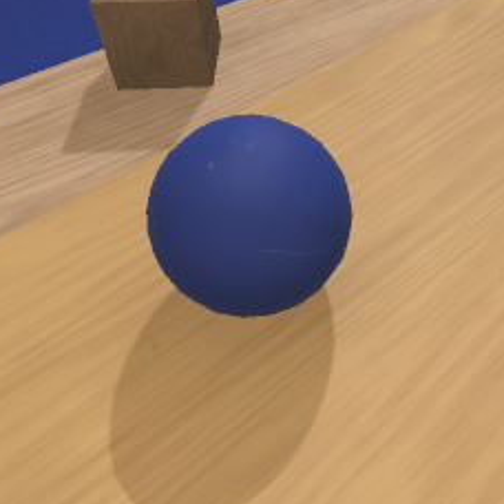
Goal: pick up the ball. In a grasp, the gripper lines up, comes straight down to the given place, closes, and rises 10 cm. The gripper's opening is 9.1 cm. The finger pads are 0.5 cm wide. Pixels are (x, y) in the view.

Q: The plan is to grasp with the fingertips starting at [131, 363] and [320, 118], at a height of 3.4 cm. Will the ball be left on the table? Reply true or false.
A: false
